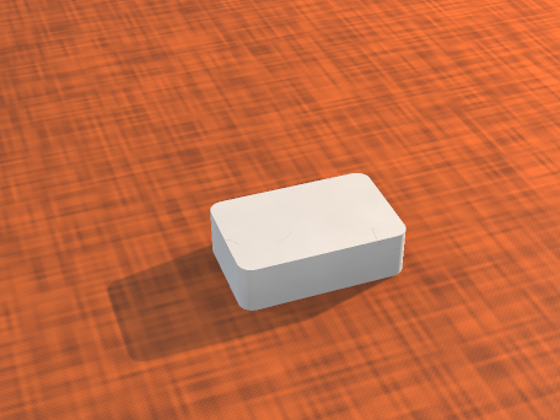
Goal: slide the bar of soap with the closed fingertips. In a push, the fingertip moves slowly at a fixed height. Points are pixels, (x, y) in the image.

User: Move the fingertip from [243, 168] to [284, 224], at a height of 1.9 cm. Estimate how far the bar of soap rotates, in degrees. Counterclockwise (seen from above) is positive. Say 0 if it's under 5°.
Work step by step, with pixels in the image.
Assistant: In the image, it goes mostly down.
The center of mass is at [306, 238]. Projected to the push's height, it's at [306, 226].
The push's line passes left of the center of mass.
Pushing down, left of the center of mass, turns it counterclockwise.
Answer: 15
